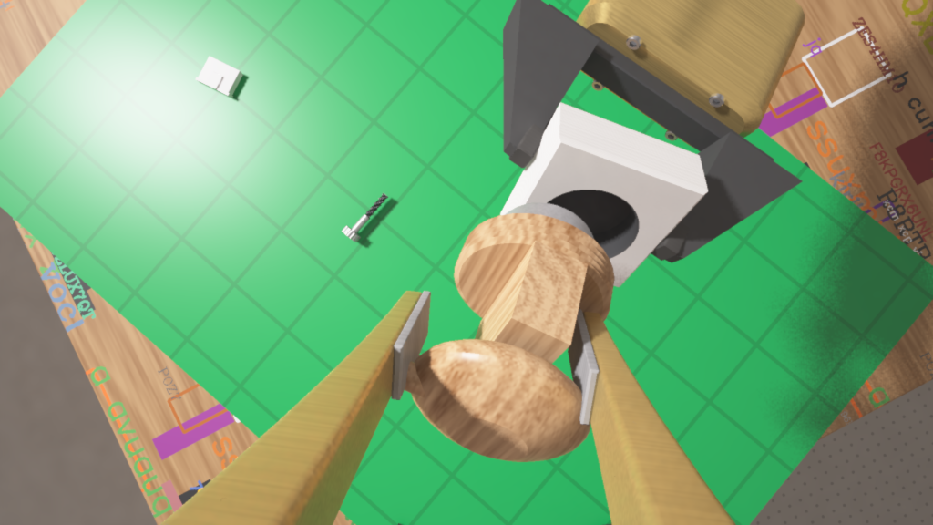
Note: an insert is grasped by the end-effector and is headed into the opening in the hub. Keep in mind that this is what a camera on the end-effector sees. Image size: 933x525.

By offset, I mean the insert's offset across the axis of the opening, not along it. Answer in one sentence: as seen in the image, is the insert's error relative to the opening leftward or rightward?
Its error is leftward.
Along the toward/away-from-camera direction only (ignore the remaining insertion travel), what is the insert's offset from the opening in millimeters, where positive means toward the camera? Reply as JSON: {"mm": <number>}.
{"mm": 9}
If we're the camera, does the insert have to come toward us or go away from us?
away from us
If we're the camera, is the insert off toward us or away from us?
toward us
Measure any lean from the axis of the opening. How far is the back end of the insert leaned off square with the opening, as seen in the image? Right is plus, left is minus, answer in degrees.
-9°
